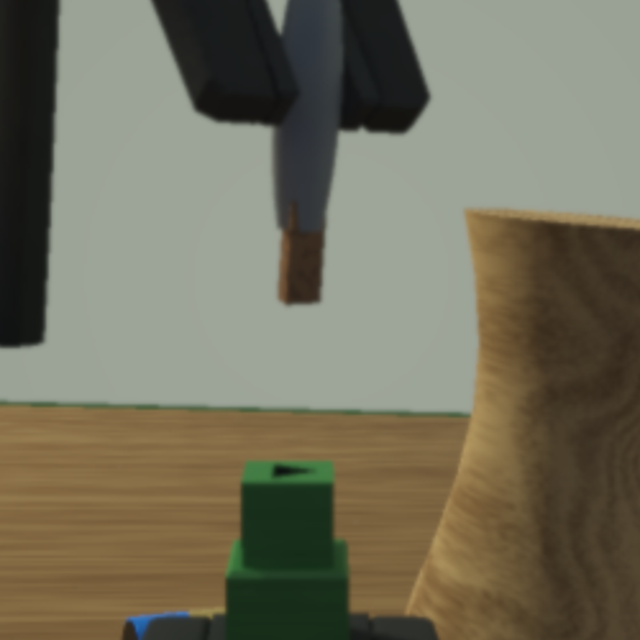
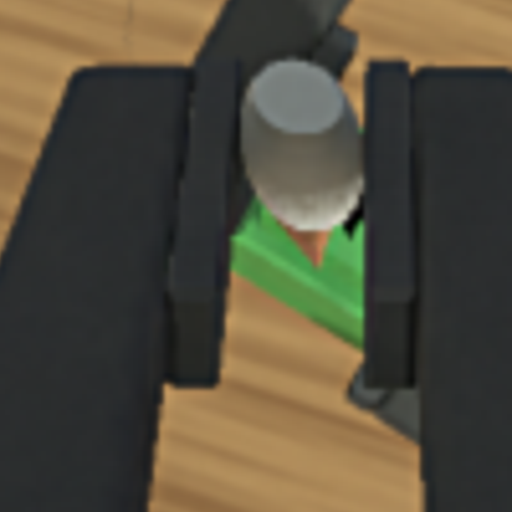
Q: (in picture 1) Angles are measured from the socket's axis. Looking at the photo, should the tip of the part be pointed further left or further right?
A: It should be pointed further right.
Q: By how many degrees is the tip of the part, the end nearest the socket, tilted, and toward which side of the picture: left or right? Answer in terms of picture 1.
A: 4° to the left
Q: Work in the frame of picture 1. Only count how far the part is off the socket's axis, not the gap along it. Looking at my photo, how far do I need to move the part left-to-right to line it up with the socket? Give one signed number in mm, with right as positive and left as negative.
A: -1 mm
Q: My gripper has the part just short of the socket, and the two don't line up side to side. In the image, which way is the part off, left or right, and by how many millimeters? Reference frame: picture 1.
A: Right, 1 mm
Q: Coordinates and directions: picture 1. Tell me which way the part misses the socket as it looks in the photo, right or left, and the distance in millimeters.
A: Right, 1 millimeter
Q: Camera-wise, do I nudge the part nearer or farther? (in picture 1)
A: nearer
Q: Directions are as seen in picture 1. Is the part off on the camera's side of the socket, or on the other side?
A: the other side
